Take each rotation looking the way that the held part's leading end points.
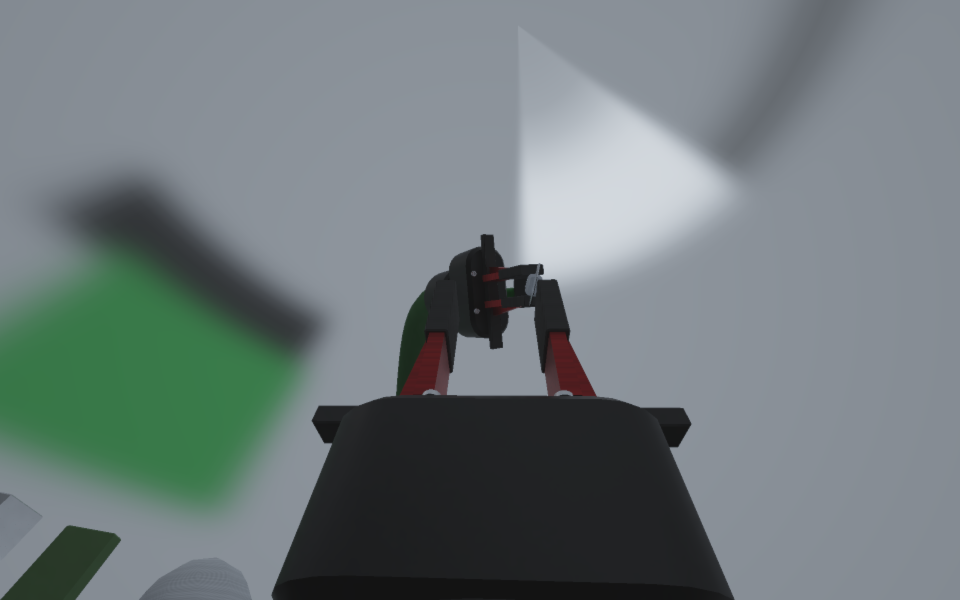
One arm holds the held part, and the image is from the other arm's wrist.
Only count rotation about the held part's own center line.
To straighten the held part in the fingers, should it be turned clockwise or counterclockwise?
Clockwise
